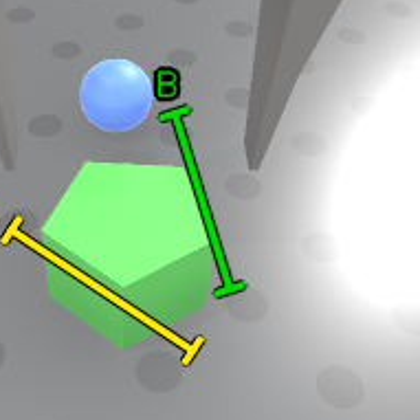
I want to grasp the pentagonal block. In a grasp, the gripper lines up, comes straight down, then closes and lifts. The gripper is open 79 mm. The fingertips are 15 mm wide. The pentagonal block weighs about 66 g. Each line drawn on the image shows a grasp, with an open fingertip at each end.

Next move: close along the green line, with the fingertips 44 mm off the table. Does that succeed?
No
